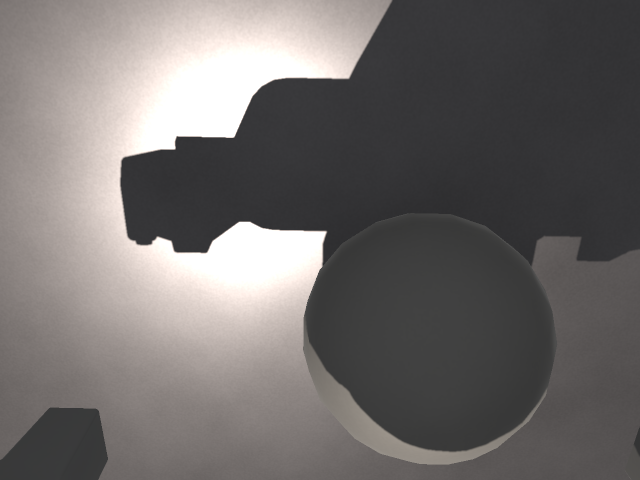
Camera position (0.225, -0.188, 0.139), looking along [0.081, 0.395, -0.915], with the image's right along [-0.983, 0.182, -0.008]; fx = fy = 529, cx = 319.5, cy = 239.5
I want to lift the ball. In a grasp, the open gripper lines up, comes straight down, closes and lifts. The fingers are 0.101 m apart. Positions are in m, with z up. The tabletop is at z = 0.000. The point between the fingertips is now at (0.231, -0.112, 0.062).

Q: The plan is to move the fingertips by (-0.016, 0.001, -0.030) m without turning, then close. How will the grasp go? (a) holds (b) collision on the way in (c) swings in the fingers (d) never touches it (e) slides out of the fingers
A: a

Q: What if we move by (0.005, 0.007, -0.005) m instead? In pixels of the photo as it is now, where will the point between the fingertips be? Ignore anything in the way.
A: (344, 451)

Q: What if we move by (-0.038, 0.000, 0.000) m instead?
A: (573, 413)

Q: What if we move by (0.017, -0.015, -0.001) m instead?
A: (266, 388)

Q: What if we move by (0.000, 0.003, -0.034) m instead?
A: (359, 347)

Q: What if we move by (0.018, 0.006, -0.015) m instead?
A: (287, 420)

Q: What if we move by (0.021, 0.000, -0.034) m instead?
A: (276, 350)
